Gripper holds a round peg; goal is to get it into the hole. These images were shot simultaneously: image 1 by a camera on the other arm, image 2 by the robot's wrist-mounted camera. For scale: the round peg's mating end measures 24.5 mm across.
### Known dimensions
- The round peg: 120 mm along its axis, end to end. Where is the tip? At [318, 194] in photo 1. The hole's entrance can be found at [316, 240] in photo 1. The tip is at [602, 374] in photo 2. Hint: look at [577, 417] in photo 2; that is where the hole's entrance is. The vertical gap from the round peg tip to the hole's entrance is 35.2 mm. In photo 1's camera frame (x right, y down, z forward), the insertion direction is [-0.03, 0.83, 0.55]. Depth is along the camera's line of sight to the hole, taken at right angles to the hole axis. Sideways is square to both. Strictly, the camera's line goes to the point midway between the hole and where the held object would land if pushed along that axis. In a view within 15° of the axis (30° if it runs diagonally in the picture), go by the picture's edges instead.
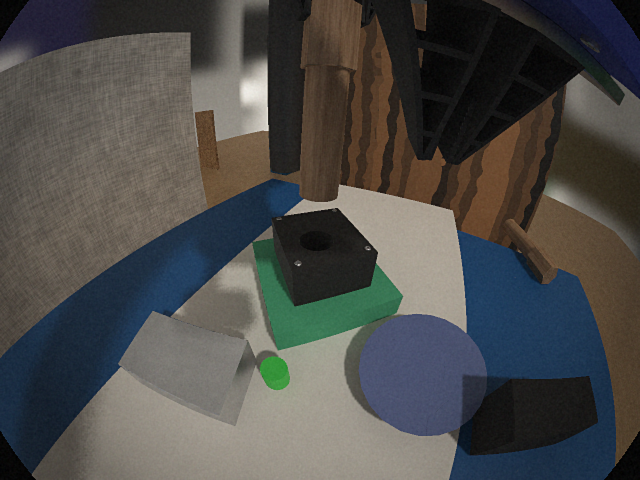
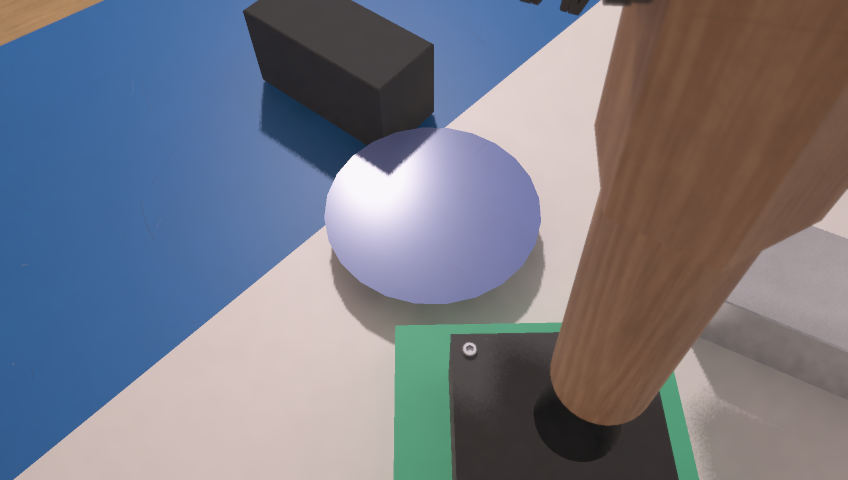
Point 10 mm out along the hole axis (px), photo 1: [316, 228]
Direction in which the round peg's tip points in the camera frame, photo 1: [-0.07, 0.84, 0.54]
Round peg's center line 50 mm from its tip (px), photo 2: [652, 270]
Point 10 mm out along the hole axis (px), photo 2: [584, 406]
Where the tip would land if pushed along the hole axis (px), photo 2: [574, 419]
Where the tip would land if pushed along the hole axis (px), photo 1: [317, 239]
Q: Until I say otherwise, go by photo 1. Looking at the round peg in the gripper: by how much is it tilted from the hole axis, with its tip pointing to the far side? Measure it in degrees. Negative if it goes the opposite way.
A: -1
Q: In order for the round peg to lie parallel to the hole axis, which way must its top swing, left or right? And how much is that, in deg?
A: Left, 2°
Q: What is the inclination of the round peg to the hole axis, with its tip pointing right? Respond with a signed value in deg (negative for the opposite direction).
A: -2
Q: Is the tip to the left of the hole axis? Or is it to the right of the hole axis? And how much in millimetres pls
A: Right, 0.6 mm
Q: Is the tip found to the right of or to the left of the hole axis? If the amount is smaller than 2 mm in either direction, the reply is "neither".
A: neither
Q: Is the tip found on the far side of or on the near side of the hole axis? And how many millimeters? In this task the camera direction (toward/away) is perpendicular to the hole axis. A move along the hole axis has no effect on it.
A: Far side, 0.8 mm
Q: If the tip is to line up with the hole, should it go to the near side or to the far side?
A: Near side
